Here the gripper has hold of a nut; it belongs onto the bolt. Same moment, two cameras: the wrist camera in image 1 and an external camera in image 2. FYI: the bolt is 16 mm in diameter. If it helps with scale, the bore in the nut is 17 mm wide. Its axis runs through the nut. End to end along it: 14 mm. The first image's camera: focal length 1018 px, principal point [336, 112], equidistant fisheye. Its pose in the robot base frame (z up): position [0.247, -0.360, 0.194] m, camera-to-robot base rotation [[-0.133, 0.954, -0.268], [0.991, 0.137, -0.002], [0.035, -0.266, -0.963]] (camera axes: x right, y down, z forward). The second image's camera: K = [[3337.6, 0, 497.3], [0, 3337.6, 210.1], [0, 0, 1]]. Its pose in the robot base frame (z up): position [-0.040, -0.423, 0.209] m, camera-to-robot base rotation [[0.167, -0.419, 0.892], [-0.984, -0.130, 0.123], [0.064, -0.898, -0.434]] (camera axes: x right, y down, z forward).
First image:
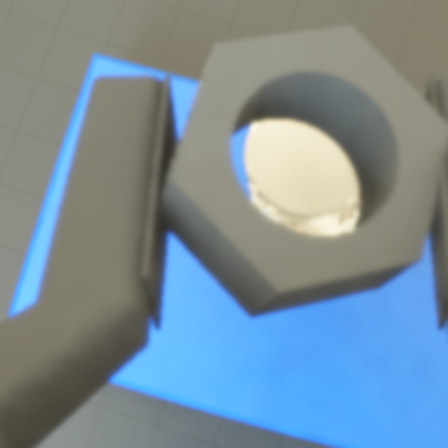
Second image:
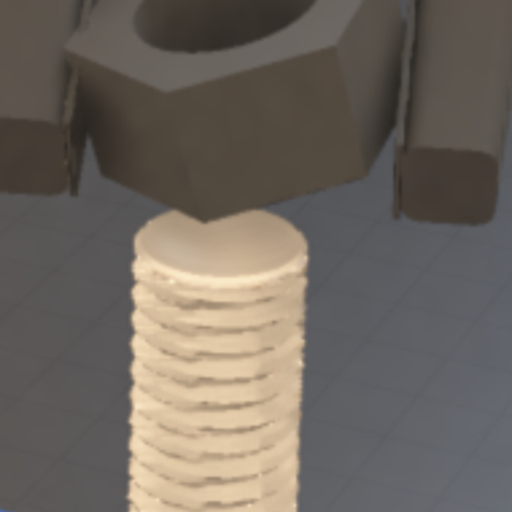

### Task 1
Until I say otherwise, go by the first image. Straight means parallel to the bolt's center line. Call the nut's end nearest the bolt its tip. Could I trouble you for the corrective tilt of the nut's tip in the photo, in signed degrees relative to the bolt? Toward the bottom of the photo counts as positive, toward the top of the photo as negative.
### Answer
-7°
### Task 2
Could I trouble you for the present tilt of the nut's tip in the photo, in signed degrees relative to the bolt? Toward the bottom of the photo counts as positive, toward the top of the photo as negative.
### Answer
+7°
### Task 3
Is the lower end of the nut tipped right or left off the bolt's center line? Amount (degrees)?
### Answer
Left, 14°
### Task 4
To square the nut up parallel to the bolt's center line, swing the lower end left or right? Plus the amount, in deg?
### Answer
Right, 14°
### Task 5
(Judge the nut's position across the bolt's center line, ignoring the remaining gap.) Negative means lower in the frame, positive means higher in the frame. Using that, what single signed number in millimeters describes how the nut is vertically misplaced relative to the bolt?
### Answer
-6.2 mm
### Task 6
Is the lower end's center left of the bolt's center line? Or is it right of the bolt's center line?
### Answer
Left
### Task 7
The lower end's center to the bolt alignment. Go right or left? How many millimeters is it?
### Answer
Right, 2.7 mm
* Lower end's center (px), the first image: [285, 192]
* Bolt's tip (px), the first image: [309, 154]
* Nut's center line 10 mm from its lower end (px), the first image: [308, 162]
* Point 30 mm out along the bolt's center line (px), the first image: [312, 79]
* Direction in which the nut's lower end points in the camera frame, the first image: [-0.28, 0.37, 0.89]
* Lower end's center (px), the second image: [261, 133]
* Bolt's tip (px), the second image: [221, 240]
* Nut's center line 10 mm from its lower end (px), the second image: [236, 38]
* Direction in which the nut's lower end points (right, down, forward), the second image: [0.18, 0.83, 0.53]
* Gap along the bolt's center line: 7.9 mm
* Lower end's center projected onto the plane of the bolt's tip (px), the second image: [258, 212]
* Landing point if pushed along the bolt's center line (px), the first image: [286, 205]
